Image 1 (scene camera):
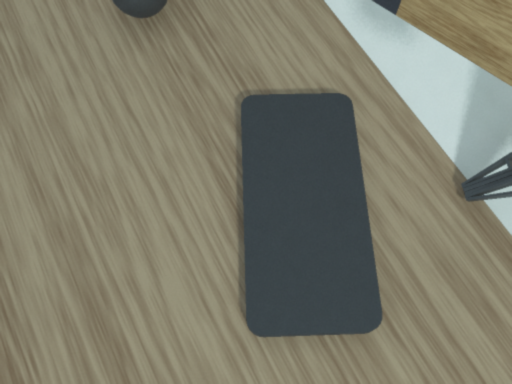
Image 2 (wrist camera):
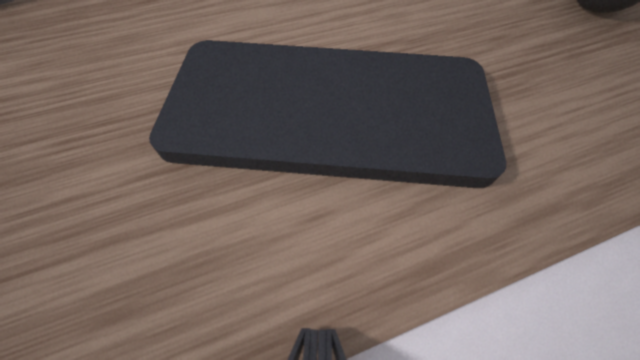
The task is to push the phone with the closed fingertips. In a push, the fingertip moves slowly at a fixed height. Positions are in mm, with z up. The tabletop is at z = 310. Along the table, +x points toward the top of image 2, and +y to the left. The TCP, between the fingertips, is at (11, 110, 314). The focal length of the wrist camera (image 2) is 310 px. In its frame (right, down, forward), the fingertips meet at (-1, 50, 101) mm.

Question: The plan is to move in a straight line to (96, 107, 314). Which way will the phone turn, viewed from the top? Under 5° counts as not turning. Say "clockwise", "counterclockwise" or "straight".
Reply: straight

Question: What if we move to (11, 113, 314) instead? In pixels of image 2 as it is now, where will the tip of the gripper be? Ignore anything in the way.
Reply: (309, 334)
